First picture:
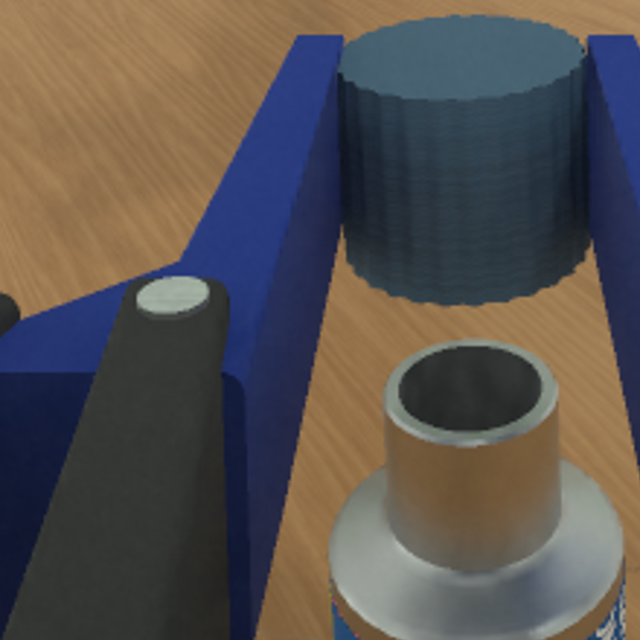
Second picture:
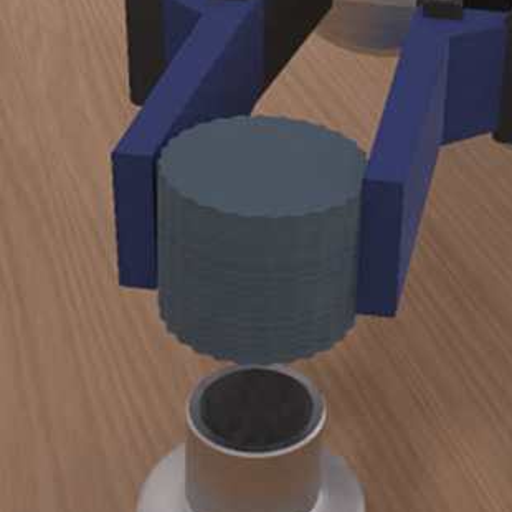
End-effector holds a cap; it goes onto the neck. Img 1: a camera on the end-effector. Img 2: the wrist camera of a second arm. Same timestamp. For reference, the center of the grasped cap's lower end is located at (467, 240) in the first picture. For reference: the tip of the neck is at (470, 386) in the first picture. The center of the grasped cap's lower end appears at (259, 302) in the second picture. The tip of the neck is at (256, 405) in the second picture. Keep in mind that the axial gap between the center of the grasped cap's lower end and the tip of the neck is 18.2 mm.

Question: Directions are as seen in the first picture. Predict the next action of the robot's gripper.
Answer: It's lined up and straight, so guide it straight on.
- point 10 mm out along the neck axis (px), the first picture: (467, 306)
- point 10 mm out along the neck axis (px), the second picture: (259, 350)
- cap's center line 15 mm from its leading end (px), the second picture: (264, 209)
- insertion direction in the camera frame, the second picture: [-0.08, 0.90, 0.44]
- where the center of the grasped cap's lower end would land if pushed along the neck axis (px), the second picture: (254, 404)
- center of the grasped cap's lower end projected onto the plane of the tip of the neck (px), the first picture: (472, 387)
